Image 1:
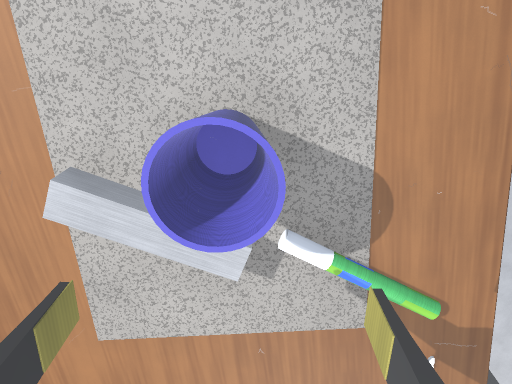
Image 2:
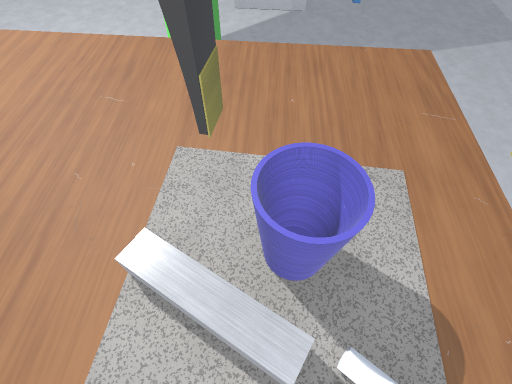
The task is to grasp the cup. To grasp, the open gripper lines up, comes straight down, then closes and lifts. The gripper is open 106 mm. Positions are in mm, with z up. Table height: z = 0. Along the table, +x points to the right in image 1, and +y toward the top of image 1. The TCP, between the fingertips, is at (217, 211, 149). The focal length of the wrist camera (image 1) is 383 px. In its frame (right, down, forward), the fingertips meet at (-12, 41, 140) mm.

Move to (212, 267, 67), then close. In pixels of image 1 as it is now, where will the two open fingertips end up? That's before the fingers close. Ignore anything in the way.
(120, 109) and (326, 113)

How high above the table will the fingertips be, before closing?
67 mm

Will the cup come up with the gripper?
No.

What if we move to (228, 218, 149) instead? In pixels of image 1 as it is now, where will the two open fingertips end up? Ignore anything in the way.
(104, 284) and (399, 291)

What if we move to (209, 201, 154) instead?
(54, 332) and (346, 339)

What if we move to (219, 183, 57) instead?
(154, 245) and (326, 249)

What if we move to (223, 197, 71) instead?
(152, 235) and (338, 239)

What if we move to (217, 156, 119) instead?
(122, 355) and (338, 359)

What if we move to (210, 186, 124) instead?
(95, 311) and (330, 316)

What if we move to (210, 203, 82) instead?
(121, 235) and (319, 239)

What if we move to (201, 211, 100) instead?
(89, 237) and (308, 242)
